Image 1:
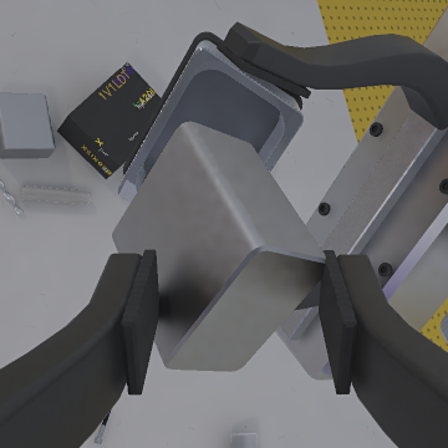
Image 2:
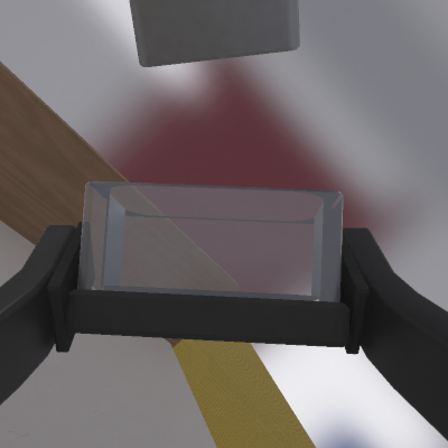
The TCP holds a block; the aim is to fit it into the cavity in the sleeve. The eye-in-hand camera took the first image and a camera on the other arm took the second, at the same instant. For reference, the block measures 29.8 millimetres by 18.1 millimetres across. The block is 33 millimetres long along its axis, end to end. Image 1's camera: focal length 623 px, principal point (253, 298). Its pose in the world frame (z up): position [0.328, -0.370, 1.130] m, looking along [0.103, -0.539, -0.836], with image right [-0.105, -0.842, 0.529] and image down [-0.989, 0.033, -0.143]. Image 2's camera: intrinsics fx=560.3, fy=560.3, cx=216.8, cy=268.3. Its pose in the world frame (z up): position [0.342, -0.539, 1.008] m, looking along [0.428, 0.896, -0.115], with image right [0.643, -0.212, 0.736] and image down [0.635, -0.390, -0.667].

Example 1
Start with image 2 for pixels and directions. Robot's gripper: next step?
Swing the block's rear end 9.3° right and 31.8° away from the camera, pivoting on its leading end. Shift the block 4.4 mm towards the camera. Then push it straight in.
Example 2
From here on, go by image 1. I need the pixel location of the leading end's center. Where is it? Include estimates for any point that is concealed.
(181, 192)
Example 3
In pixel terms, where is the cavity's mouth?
(208, 156)
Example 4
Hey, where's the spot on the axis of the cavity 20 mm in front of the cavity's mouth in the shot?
(205, 181)
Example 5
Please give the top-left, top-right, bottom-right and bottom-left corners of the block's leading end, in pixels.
(183, 119), (253, 146), (179, 250), (110, 237)
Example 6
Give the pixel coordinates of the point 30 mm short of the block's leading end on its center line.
(240, 305)
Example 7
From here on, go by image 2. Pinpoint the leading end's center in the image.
(219, 54)
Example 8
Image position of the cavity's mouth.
(217, 205)
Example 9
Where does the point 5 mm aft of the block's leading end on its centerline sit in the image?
(216, 26)
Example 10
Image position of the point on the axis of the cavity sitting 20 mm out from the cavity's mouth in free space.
(222, 99)
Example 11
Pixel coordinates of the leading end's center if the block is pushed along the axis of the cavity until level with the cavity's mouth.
(211, 209)
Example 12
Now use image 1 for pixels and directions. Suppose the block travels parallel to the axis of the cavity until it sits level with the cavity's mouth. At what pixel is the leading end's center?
(190, 151)
